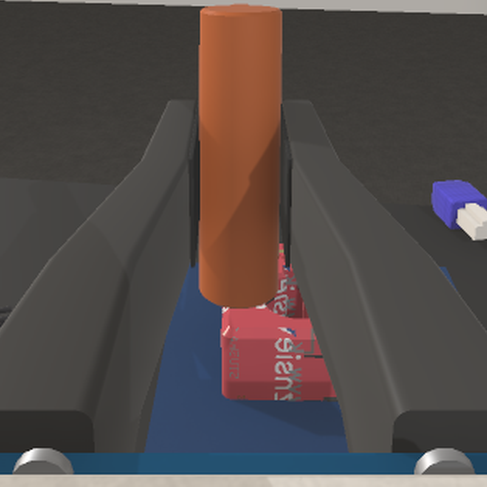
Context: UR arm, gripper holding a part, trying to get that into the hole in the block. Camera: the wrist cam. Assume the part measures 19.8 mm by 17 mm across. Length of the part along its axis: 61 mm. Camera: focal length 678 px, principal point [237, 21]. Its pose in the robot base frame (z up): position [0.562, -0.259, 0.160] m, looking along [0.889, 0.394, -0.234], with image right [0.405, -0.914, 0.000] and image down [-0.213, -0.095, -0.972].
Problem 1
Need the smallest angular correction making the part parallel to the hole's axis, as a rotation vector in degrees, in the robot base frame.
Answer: [2, -6, 0]
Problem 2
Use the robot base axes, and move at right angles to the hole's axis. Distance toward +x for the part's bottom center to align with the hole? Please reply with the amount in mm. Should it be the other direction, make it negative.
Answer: 25
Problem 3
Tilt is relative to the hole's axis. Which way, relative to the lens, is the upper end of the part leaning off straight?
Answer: Away from the lens
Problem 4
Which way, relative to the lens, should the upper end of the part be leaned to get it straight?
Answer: Toward the lens
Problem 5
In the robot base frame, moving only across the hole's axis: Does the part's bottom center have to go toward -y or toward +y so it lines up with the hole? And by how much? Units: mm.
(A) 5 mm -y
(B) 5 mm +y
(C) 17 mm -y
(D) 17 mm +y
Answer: A
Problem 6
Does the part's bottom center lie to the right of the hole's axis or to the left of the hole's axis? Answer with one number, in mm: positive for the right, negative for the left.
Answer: -14
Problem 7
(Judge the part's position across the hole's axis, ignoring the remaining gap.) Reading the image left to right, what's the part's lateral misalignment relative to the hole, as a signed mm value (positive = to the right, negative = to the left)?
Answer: -14 mm
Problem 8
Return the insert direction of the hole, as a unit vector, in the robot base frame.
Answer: [0.00, 0.00, -1.00]
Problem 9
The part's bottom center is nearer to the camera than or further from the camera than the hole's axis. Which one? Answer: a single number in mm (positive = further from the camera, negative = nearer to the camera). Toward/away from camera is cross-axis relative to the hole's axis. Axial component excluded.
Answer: -22
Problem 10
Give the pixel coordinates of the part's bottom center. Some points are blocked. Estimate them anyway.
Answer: [238, 289]
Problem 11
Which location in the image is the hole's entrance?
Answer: [297, 293]
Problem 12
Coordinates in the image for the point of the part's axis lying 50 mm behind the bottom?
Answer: [240, 61]
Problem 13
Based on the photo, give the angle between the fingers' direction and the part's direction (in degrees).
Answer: 97 degrees
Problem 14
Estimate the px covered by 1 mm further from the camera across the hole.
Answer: 2.5
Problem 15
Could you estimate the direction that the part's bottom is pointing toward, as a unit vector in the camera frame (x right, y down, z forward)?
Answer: [-0.01, 0.99, 0.12]
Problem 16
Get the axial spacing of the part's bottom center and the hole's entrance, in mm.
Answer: 16 mm
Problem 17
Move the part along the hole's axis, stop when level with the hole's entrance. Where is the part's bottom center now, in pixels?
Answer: [238, 353]
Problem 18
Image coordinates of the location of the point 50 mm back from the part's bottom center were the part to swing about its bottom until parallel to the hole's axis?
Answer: [239, 68]
